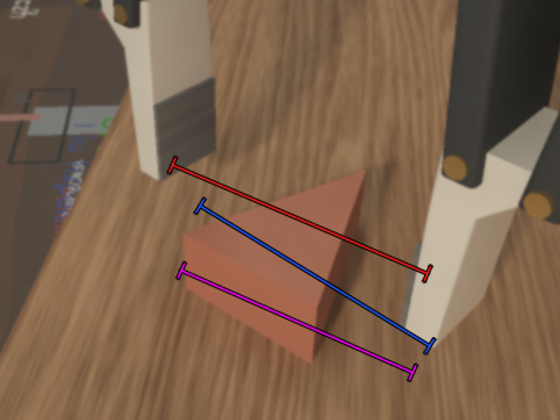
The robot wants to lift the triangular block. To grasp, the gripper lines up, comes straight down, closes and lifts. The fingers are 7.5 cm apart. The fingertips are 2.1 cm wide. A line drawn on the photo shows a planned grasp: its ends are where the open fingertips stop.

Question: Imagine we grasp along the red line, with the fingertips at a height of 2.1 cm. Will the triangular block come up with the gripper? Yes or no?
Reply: No
